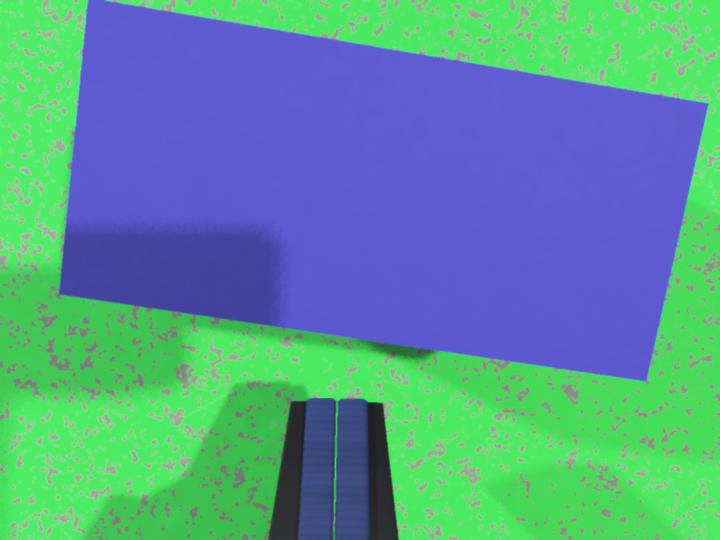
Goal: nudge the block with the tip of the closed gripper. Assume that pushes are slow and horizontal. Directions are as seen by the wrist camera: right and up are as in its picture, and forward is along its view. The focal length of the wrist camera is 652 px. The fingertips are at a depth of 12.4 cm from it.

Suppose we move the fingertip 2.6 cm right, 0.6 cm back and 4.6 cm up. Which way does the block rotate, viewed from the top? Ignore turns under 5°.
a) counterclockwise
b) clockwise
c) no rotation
a

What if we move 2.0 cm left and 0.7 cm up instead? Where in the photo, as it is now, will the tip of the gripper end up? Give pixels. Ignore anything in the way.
(232, 389)

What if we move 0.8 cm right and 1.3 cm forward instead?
(376, 410)

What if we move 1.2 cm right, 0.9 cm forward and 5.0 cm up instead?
(395, 172)

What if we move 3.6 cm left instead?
(150, 425)

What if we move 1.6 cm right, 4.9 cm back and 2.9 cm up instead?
(461, 273)
